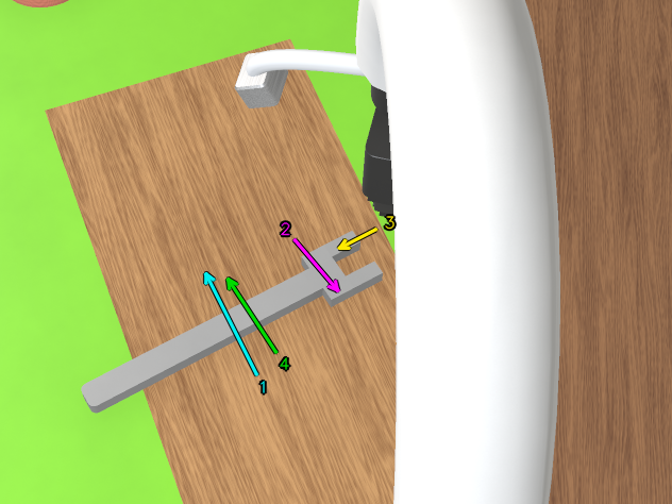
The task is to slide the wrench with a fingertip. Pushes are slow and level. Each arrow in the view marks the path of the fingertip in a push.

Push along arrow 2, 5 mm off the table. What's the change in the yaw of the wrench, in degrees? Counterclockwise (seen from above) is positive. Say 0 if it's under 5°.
-20
